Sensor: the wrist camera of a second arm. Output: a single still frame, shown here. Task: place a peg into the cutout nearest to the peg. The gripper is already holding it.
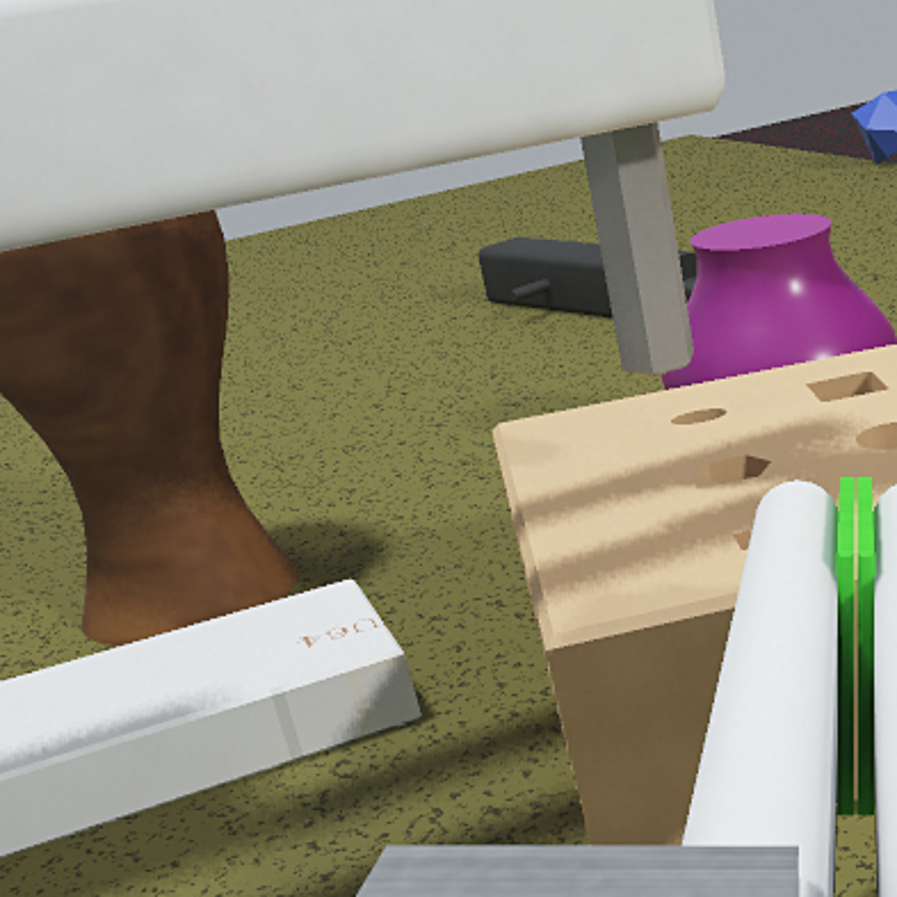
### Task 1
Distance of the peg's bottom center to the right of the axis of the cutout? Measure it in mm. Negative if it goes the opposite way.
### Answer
-6.3
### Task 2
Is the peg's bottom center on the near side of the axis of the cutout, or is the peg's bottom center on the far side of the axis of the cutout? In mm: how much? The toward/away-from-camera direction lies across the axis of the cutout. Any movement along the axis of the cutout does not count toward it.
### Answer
Near side, 1.0 mm
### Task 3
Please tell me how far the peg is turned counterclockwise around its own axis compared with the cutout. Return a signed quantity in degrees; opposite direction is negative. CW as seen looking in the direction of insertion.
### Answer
12.7
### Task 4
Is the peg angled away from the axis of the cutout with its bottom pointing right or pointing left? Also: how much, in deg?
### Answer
Left, 0.6°
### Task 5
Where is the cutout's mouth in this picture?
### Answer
[733, 469]
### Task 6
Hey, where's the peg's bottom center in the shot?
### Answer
[659, 363]
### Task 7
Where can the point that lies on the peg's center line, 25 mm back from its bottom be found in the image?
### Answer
[620, 135]
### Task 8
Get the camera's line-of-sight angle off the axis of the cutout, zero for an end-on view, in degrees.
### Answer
70.1°
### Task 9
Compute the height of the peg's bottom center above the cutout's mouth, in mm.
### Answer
14.1 mm
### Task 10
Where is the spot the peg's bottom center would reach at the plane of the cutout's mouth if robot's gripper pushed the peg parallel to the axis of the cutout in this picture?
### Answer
[680, 480]
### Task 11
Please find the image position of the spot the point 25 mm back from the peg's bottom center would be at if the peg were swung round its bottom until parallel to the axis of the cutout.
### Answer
[617, 133]
